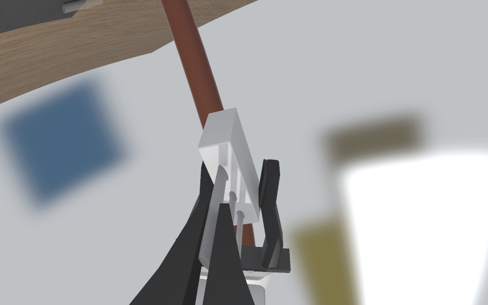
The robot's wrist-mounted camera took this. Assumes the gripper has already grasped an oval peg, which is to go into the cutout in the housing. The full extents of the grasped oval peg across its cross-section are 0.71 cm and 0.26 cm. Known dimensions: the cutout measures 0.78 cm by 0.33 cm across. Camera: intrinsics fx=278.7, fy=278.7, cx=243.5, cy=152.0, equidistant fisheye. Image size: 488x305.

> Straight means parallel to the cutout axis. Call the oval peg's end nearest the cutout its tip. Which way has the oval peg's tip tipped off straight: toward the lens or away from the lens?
Away from the lens, by 17°.
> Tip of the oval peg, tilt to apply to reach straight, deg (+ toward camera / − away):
17°
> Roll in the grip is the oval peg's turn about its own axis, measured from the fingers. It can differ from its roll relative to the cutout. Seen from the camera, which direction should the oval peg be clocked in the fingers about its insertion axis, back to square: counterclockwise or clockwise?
clockwise
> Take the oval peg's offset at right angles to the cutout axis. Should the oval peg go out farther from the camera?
Yes
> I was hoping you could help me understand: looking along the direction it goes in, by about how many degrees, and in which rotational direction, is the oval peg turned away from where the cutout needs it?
16° counterclockwise
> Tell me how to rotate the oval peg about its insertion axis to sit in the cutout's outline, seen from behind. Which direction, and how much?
Clockwise, 16 degrees
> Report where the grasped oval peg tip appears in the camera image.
(222, 170)
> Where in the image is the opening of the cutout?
(224, 175)
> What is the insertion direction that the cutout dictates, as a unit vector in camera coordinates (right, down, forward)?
[0.05, -0.59, 0.81]
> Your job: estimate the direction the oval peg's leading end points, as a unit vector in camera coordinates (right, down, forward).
[0.00, -0.33, 0.95]
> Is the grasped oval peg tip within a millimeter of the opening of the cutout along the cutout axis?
Yes
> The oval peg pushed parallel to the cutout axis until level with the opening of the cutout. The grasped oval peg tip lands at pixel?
(223, 169)
